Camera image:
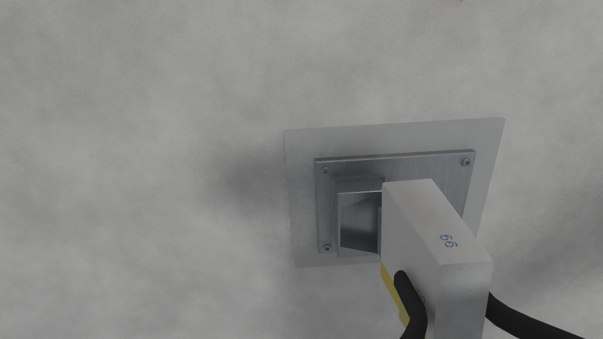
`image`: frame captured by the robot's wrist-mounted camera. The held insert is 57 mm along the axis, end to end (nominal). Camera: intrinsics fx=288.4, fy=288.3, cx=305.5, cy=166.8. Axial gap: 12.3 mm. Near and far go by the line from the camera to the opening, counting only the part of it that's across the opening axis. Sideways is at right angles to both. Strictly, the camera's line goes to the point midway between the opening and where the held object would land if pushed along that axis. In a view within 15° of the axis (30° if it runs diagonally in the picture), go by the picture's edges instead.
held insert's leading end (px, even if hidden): (397, 226)
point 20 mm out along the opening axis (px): (369, 251)
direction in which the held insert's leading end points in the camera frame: [-0.04, -0.31, 0.95]
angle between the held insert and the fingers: 0.0 degrees
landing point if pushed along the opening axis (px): (389, 213)
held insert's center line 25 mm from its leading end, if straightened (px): (416, 262)

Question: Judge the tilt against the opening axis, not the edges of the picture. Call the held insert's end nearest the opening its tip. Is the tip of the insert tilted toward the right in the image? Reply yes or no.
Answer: no

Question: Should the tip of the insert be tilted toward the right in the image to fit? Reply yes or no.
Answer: yes

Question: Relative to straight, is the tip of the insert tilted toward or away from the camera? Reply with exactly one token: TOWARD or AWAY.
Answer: AWAY

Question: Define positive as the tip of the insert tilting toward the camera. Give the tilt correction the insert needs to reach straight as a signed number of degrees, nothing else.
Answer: 6.1
